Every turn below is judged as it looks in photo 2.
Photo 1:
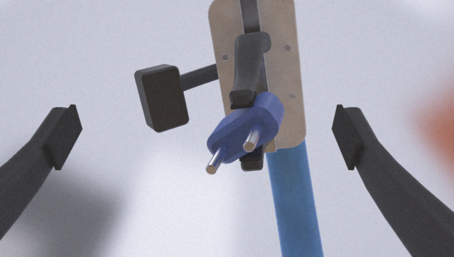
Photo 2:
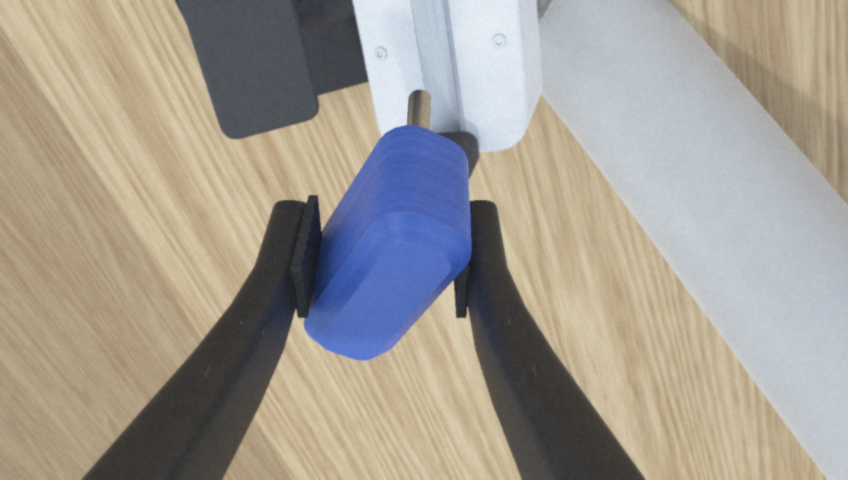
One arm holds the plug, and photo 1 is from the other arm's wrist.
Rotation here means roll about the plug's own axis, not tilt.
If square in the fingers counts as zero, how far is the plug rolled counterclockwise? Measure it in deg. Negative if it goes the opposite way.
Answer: -29
